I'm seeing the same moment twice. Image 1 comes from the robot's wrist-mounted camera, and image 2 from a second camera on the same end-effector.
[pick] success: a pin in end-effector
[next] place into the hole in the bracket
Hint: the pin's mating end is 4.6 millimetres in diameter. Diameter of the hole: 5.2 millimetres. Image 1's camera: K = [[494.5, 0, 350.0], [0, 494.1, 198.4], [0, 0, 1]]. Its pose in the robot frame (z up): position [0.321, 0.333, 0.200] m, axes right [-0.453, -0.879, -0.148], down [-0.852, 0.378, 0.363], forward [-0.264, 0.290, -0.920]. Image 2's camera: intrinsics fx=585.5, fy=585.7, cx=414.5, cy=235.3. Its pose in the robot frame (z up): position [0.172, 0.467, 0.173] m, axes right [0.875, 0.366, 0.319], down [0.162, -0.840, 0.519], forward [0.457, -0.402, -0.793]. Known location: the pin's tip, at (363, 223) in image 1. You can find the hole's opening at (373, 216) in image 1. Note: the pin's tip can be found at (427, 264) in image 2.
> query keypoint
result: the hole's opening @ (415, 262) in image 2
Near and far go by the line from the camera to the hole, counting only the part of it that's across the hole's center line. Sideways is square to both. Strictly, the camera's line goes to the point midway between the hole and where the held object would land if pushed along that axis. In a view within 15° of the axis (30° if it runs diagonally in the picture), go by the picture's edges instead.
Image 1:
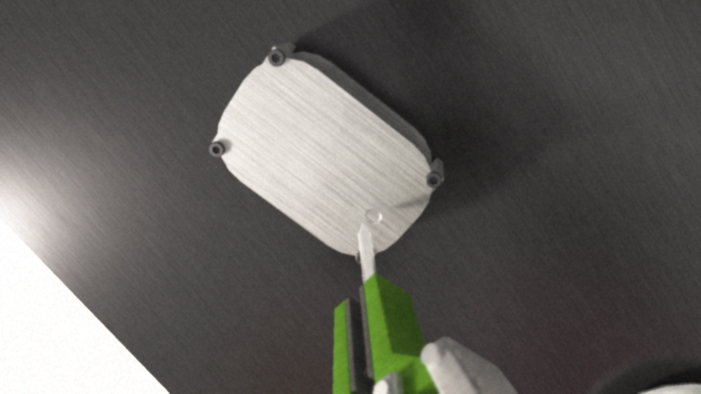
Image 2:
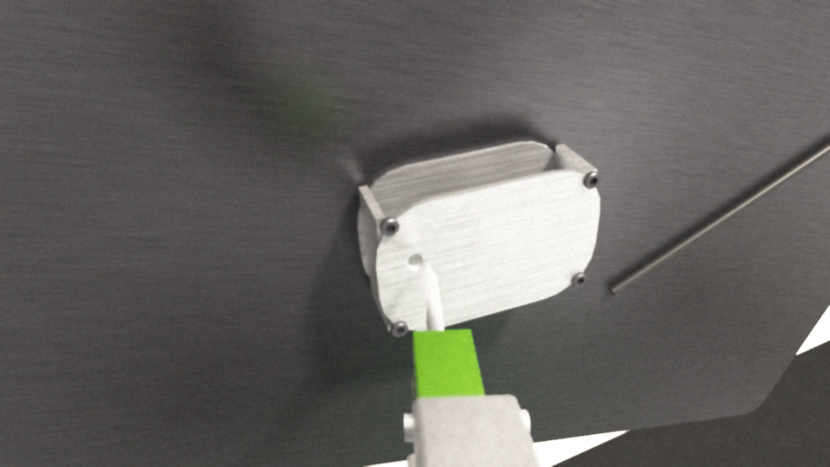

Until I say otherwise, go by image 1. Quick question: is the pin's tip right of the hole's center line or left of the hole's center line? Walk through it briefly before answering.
Tip at (363, 223), hole at (373, 216)
Gap along the axis ≈ 5.9 mm
Pushed straight in, it lands at (365, 217)
Its miss has a component of 7.4 px left
Scale that way ≈ 2.59 px/mm
Offset = 7.4 / 2.59 = 2.9 mm
So: Left
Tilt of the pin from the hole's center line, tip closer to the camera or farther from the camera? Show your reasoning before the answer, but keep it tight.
Tip at (363, 223)
20 mm back along its center line: (367, 257)
If it were straight, that would be at (355, 248)
The difference has a component of 6.9 px farther from the camera
At about 2.59 px/mm, that's 6.9 / 2.59 = 2.7 mm
Its tail end leans asin(2.7 / 20) = 8° that way, so its tip points closer to the camera
So: Closer
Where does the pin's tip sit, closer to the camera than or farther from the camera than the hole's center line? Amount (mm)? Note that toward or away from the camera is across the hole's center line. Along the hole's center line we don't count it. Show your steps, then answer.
Image 1: tip at (363, 223), hole at (373, 216)
Image 2: tip at (427, 264), hole at (415, 262)
Let g be the gap along the axis, d the offset away from image 1's camera, and s the offset to the right in image 1
s ≈ -2.8 mm
In image 1 it looks 3.6 mm out along the axis: 0.41 g + 0.91 d + 0.02 s = 3.6
In image 2 it looks 2.6 mm out along the axis: 0.64 g - 0.77 d + 0.03 s = 2.6
Solving: g = 5.9 mm, d = 1.4 mm
So: 1.4 mm farther
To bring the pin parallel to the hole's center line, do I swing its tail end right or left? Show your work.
Tip at (363, 223)
20 mm back along its center line: (367, 257)
If it were straight, that would be at (355, 248)
The difference has a component of 13.8 px right
At about 2.94 px/mm, that's 13.8 / 2.94 = 4.7 mm
Its tail end leans asin(4.7 / 20) = 14° that way, so its tip points left
So: Left
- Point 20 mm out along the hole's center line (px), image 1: (367, 239)
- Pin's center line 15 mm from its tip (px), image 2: (431, 293)
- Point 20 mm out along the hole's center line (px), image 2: (437, 299)
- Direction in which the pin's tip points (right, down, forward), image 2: [-0.05, -0.53, 0.84]
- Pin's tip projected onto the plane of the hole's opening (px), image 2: (421, 254)
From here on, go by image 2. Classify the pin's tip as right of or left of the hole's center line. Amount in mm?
2.8 mm right
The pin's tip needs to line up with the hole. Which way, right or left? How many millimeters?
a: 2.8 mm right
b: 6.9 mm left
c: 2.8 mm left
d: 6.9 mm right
c
